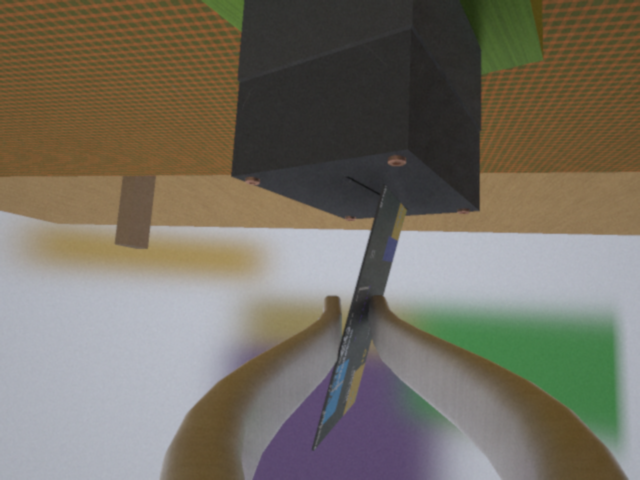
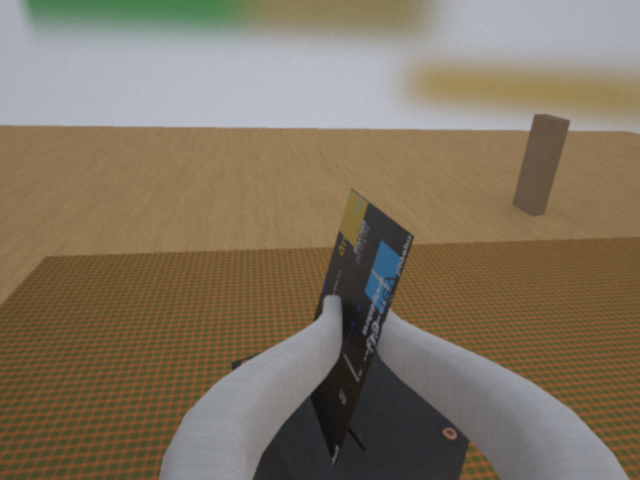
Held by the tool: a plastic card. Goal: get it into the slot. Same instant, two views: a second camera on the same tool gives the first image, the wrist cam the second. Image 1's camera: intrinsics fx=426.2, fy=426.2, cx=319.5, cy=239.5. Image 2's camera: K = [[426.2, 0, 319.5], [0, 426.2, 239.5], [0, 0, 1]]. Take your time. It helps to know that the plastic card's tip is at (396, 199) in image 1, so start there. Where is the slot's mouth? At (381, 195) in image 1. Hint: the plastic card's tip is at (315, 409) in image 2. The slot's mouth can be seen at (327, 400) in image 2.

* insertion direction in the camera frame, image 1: [0.05, -0.99, 0.14]
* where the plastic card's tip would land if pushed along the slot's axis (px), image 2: (314, 415)
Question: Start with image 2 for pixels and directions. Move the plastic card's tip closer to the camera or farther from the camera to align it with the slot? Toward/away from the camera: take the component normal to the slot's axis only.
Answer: farther
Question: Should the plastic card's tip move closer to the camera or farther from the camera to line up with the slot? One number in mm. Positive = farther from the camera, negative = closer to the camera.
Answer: +8.6
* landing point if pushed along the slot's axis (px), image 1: (397, 190)
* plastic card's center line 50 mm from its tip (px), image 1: (361, 329)
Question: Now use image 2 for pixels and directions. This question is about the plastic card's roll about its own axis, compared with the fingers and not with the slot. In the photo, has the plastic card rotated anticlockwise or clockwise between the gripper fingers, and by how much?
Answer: It has rotated 17° anticlockwise between the fingers.
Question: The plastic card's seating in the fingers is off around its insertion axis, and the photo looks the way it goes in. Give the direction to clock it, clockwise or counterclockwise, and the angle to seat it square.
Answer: clockwise, 17°
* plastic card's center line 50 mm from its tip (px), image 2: (348, 300)
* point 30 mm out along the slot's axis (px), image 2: (330, 343)
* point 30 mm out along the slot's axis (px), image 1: (378, 271)
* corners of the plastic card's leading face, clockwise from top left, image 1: (383, 184), (386, 185), (406, 209), (404, 208)
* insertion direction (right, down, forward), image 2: [-0.04, 0.90, 0.43]
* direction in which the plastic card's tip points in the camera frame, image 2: [-0.25, 0.92, 0.29]
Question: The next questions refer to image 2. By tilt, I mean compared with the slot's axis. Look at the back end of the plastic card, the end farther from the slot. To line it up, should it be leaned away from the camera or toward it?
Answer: Toward it
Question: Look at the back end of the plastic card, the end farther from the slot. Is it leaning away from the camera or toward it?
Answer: Away
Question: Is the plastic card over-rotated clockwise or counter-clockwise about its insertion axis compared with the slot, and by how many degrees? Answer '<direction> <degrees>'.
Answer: clockwise 15
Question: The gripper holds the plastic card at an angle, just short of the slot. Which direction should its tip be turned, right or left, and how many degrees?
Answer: Right, 12 degrees
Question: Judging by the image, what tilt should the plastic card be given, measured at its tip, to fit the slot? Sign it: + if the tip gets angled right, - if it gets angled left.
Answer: 12°
